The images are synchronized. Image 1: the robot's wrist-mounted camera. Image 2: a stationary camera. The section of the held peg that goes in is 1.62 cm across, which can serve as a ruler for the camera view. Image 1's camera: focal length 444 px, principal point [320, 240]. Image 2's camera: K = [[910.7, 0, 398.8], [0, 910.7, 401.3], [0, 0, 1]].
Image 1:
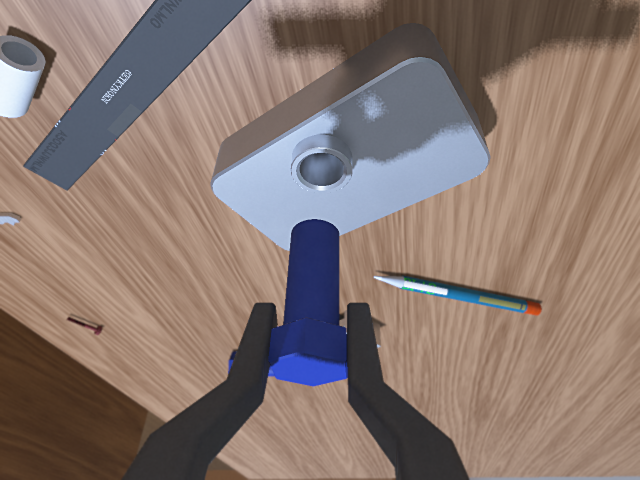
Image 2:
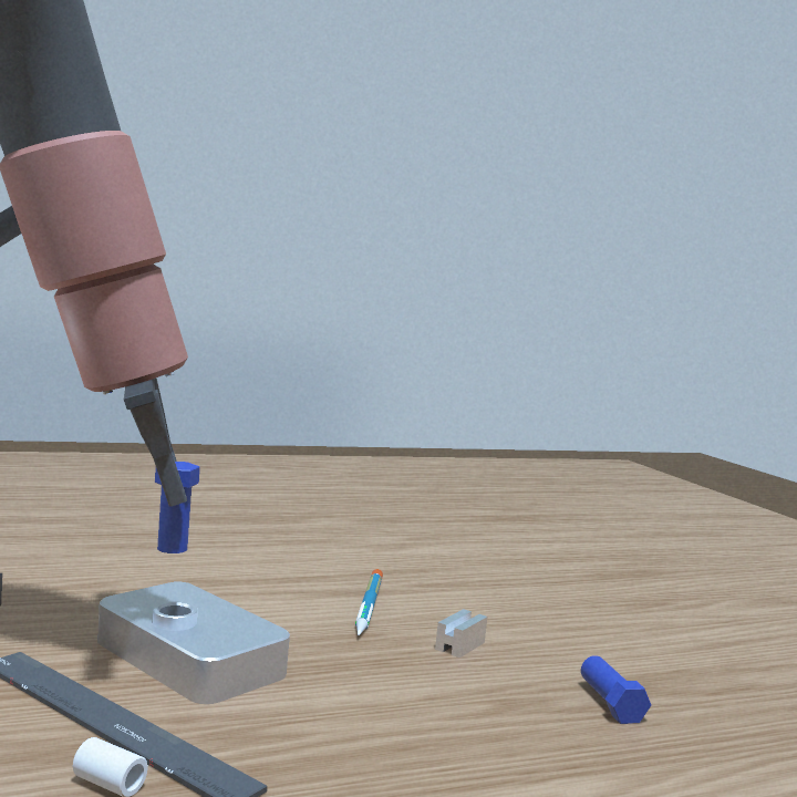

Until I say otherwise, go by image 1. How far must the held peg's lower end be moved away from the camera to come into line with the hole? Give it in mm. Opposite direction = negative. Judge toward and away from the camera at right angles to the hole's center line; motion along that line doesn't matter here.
+3.9

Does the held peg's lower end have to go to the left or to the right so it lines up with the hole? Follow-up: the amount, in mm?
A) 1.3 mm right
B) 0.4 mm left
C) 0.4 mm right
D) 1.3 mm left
A

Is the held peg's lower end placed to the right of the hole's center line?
No
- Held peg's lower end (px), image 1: [315, 235]
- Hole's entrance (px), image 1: [321, 172]
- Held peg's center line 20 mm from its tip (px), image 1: [313, 285]
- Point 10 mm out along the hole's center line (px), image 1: [320, 190]
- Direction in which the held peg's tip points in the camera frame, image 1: [0.03, -0.78, 0.63]
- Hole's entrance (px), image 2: [175, 609]
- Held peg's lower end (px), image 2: [172, 549]
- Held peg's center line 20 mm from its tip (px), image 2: [174, 513]
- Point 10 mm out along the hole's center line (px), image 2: [176, 591]
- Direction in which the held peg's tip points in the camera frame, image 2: [-0.10, 0.99, 0.13]
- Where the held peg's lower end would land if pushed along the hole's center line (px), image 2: [168, 609]
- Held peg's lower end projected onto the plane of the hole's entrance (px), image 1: [318, 164]

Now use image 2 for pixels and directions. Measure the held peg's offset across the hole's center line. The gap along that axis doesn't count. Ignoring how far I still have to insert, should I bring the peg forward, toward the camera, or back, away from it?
I should bring it back.
